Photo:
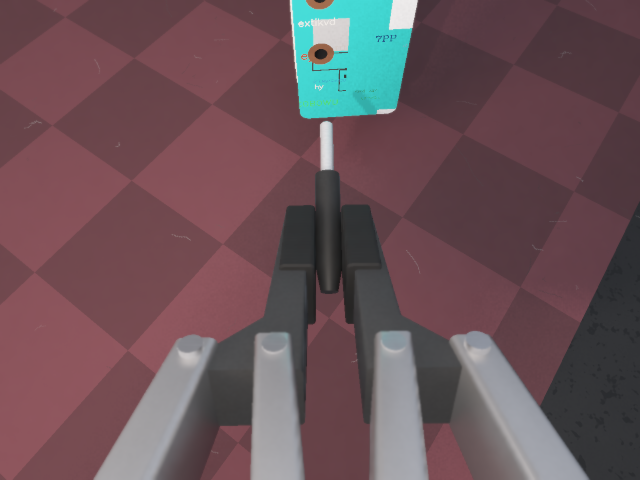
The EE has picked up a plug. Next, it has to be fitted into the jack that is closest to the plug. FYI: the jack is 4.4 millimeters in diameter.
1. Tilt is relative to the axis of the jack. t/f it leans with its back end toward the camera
false
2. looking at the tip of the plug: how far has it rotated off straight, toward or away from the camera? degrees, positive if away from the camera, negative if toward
-7.2°
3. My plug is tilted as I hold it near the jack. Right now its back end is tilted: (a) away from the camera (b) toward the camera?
a
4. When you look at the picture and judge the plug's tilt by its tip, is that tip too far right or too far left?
The tip is too far right.
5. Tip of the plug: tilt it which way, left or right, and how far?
3.7° to the left
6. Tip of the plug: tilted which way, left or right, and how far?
3.7° to the right
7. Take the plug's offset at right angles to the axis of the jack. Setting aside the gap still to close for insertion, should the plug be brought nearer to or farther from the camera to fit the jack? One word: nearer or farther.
nearer
